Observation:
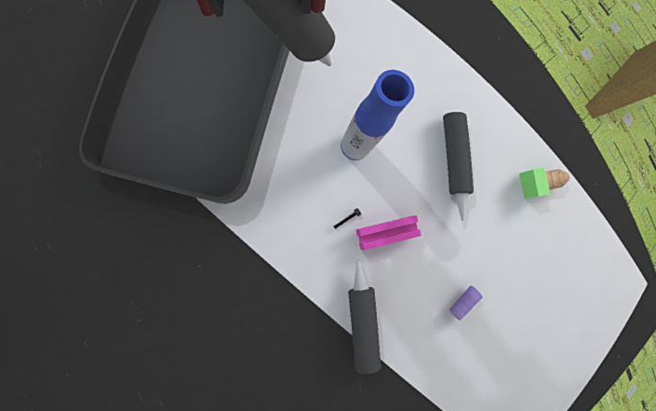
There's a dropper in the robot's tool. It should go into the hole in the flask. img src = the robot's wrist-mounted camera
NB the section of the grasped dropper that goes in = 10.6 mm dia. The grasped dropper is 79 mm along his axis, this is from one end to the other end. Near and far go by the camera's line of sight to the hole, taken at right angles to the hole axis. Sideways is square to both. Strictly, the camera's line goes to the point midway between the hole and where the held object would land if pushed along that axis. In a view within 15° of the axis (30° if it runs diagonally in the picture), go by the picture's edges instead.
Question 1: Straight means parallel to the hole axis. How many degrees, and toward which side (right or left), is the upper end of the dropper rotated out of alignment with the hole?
22.3° to the left

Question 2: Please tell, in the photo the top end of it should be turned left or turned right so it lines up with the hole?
right

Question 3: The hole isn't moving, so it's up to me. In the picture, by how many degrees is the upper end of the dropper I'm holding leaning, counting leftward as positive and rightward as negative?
22.3°

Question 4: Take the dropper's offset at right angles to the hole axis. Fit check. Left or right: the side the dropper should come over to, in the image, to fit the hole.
Right

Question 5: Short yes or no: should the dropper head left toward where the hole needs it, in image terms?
No
